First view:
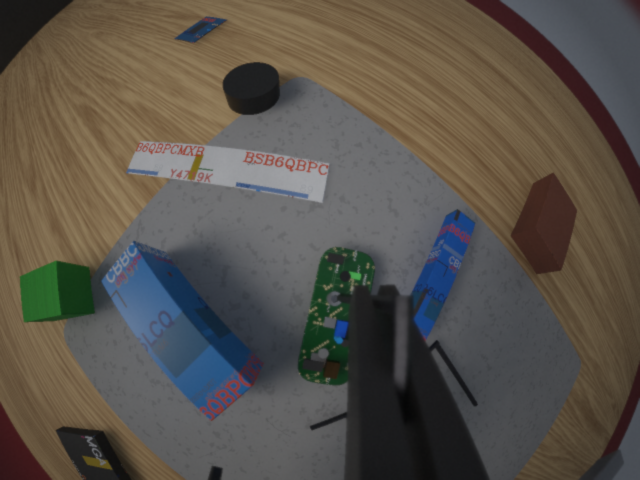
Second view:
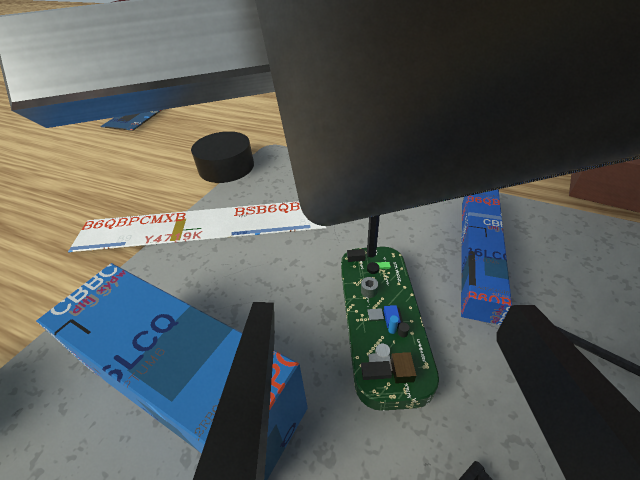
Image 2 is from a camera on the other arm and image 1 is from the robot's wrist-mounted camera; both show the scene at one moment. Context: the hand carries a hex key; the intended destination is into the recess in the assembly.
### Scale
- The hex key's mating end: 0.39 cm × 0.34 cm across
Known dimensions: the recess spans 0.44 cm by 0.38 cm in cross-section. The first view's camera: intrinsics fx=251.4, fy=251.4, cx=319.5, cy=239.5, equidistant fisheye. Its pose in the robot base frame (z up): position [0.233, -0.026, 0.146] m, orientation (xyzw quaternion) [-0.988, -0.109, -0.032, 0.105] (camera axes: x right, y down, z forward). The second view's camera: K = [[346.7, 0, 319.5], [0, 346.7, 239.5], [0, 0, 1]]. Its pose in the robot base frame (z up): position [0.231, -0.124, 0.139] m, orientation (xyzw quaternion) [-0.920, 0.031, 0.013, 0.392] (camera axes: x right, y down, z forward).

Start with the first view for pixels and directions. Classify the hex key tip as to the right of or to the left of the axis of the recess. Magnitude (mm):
right, 0.1 mm
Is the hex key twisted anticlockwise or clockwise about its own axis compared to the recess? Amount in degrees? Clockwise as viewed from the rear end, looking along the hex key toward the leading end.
Can't tell exactly from this view: probably between 12° clockwise and 19° anticlockwise. I'd look again from closer, or from another side.
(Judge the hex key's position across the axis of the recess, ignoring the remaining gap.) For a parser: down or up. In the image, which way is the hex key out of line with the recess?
up
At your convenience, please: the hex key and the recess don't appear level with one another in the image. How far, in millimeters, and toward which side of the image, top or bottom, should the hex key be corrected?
Toward the bottom, 1.0 mm
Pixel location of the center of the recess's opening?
(334, 298)
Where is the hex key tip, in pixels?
(340, 297)
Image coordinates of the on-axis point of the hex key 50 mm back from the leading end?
(372, 302)
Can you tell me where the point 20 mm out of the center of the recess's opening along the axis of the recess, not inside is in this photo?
(341, 300)
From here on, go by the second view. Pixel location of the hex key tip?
(371, 254)
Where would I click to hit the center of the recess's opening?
(369, 283)
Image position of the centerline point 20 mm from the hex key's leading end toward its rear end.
(374, 218)
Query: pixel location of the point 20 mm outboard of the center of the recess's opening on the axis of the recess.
(372, 252)
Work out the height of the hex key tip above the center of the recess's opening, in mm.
17.7 mm
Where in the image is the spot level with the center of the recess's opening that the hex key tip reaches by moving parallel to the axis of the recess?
(369, 281)
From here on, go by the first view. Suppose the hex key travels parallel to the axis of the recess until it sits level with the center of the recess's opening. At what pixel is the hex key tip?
(335, 296)
